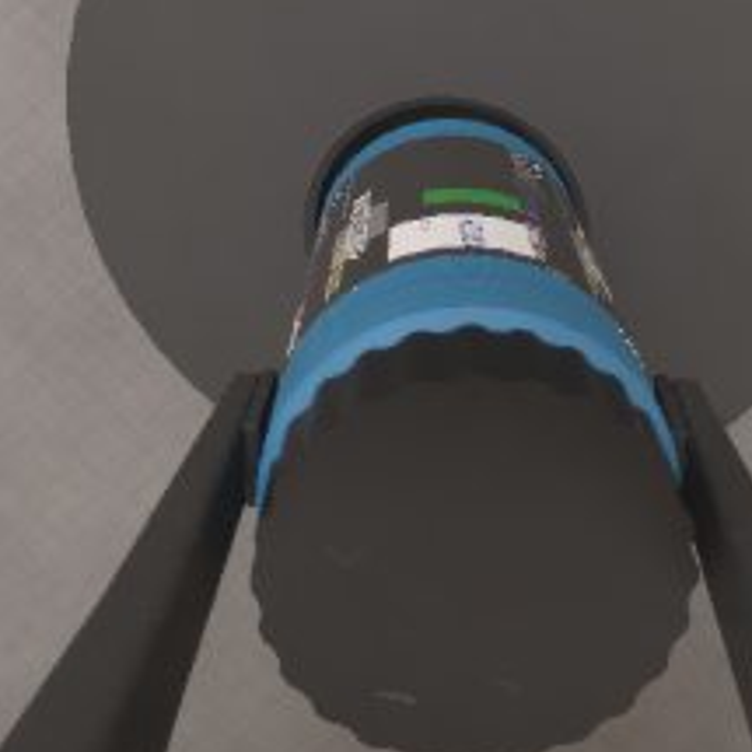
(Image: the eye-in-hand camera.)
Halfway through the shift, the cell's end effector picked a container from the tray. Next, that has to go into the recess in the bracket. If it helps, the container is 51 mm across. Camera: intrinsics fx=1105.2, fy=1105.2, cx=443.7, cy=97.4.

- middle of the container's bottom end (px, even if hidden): (448, 241)
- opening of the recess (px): (444, 235)
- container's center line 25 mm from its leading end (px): (452, 291)
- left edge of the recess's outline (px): (315, 203)
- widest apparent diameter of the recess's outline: 268 px
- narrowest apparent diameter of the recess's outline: 248 px
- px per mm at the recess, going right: 5.0
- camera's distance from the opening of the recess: 22.3 cm
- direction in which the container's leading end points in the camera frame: [-0.03, -0.23, 0.97]
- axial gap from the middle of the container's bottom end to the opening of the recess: 2.9 mm
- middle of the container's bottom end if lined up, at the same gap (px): (443, 241)
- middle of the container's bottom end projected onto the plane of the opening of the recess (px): (449, 235)
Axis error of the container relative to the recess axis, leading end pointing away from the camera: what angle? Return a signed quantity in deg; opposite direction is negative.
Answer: 2
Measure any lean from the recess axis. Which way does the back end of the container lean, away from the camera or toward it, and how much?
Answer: Toward the camera, 2 degrees.
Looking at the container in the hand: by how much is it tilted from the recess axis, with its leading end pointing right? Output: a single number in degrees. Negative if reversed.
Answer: -6
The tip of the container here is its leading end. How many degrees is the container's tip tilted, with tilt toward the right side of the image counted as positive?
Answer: -6°
